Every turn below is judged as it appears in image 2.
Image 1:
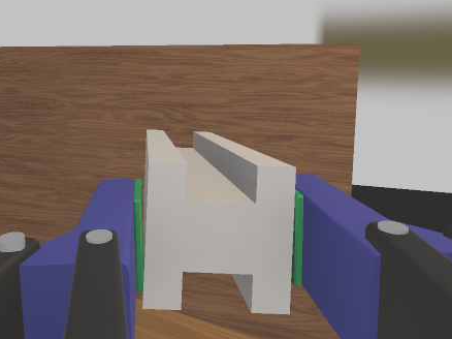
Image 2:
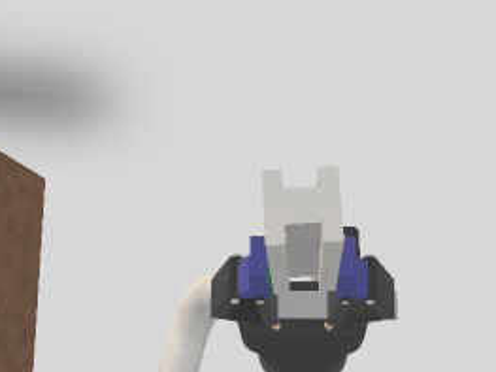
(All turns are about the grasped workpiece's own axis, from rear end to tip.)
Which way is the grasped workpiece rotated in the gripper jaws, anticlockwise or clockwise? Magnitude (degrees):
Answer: Anticlockwise, 4°
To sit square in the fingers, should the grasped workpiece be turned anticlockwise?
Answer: No
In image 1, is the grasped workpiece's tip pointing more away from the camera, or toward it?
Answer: Away
